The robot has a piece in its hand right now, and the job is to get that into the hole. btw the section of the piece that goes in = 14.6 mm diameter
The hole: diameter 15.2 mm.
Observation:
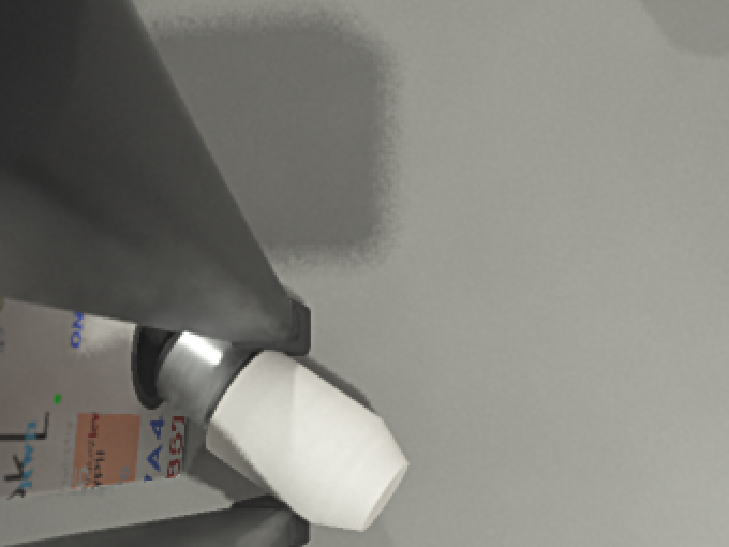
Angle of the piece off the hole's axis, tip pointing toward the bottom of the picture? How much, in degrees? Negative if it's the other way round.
-27

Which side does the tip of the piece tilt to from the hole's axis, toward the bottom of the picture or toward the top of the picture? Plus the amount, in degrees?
Up, 27°
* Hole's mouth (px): (157,349)

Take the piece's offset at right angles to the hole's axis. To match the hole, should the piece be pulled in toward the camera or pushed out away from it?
Pulled in

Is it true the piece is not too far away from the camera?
No
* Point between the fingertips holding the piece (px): (285,425)
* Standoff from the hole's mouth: 2.5 mm
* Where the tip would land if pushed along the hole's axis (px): (161,350)
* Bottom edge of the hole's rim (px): (152,397)
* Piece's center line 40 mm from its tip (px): (381,494)
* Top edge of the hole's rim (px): (162,301)
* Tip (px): (175,351)
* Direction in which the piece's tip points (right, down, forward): [-0.84, -0.54, 0.05]
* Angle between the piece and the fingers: 89°
